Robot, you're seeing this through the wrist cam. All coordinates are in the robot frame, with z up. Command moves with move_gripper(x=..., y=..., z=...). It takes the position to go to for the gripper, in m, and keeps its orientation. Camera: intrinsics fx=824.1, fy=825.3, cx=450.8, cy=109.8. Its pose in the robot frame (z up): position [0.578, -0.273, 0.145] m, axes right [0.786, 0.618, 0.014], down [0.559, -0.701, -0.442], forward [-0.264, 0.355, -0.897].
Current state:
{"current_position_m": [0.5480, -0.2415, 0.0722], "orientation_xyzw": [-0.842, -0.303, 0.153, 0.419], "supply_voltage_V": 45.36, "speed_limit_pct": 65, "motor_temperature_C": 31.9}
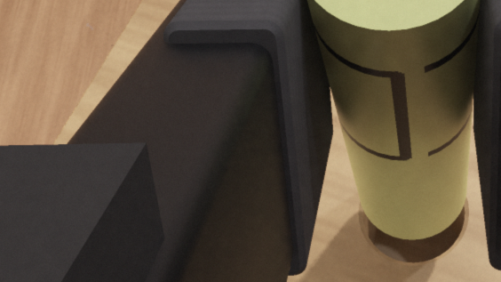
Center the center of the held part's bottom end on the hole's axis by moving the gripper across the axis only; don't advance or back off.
move_gripper(x=0.5479, y=-0.2416, z=0.0722)

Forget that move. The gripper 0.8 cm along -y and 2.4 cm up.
move_gripper(x=0.5480, y=-0.2495, z=0.0962)
